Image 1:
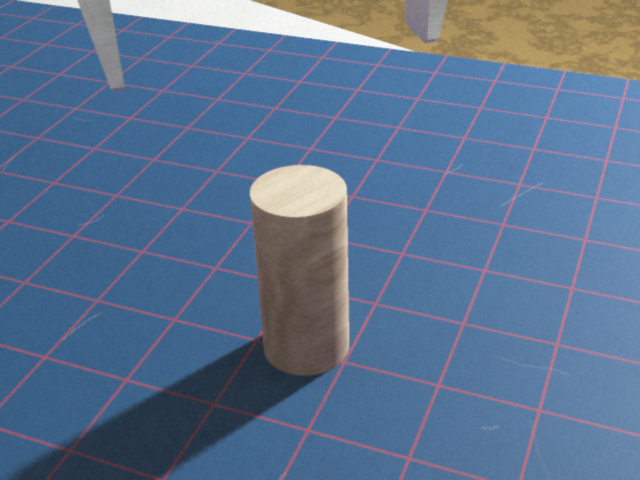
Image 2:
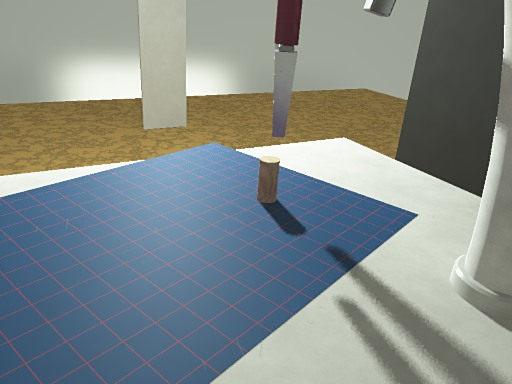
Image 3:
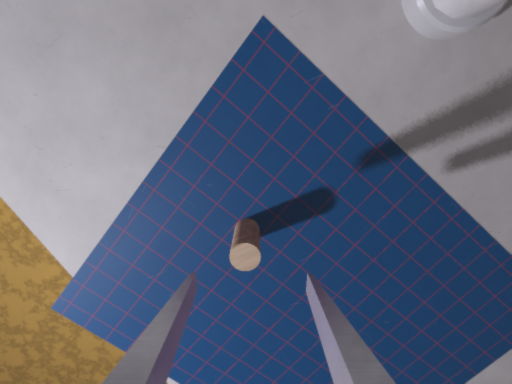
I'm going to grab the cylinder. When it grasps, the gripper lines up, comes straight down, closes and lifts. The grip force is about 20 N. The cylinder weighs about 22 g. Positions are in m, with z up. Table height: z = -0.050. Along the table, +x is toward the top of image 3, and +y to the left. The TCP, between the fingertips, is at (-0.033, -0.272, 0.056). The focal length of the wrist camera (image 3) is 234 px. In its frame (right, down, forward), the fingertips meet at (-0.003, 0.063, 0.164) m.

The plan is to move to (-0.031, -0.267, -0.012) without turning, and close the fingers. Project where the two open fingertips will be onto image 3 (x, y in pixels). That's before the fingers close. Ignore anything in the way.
(207, 236) and (286, 237)

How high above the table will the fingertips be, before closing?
0.038 m

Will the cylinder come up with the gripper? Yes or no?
Yes
